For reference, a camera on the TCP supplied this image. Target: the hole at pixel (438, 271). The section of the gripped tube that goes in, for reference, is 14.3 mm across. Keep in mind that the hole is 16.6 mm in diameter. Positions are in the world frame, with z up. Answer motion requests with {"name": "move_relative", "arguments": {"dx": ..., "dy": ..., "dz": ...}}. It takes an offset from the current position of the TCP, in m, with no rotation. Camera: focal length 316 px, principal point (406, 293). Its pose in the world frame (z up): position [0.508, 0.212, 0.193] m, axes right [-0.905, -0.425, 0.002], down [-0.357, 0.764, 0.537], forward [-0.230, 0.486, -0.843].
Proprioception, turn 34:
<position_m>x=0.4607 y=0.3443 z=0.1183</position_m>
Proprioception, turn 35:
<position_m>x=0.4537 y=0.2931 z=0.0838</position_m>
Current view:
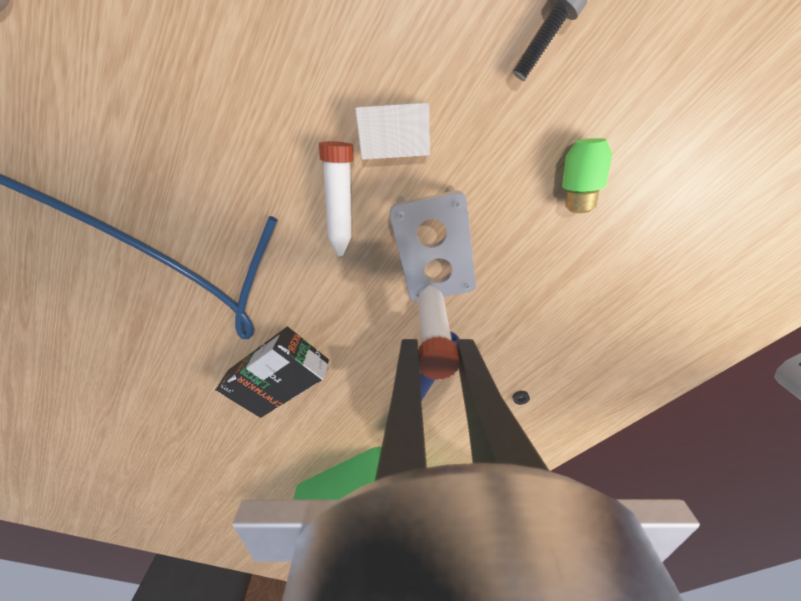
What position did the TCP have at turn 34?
x=0.4607 y=0.3443 z=0.1183
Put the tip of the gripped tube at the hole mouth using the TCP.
{"name": "move_relative", "arguments": {"dx": -0.0003, "dy": -0.0113, "dz": -0.0021}}
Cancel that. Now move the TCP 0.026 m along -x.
{"name": "move_relative", "arguments": {"dx": -0.0260, "dy": 0.0000, "dz": 0.0000}}
